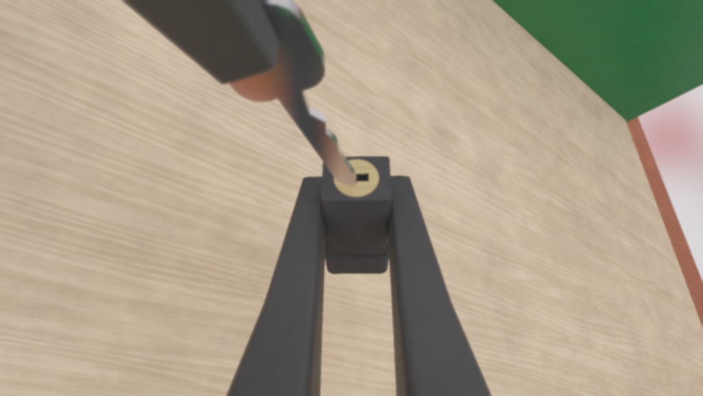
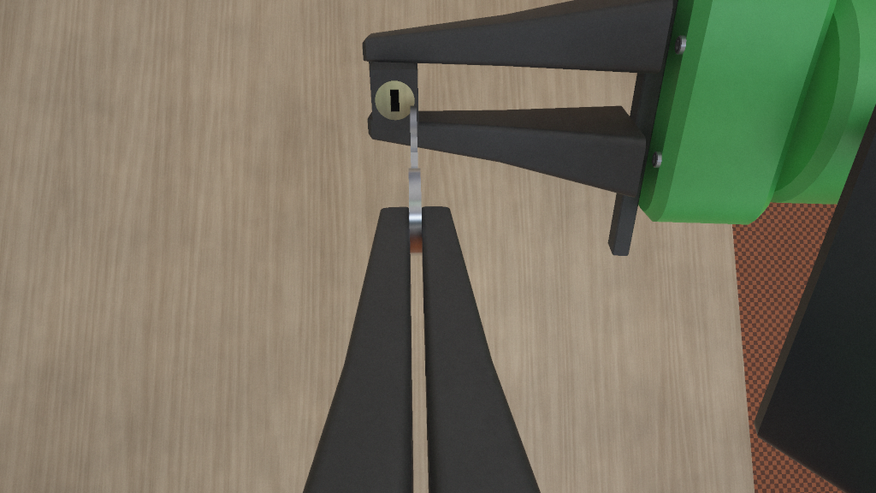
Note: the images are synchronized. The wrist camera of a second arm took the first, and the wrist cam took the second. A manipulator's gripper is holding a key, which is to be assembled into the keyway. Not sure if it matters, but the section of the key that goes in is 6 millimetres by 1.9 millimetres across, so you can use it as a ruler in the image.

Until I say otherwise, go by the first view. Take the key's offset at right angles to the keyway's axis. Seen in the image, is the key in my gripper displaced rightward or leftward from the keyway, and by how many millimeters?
Leftward, 0.8 mm
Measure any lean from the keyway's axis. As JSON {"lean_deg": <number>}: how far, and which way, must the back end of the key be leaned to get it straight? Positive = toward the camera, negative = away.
{"lean_deg": 2}
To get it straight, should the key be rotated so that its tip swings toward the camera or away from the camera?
Away from the camera
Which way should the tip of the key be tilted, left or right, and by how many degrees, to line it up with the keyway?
Left, 21 degrees
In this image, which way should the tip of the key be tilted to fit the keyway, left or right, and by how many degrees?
Left, 21 degrees
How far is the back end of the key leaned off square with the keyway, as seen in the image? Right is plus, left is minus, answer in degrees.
-21°
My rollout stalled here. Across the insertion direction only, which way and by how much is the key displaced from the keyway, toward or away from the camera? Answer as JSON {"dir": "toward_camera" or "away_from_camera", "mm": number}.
{"dir": "toward_camera", "mm": 5.4}
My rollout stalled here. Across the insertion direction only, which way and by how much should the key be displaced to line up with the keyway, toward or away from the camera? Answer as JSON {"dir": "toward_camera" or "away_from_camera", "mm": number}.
{"dir": "away_from_camera", "mm": 5.4}
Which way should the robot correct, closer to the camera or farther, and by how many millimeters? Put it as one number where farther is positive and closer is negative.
+5.4 mm
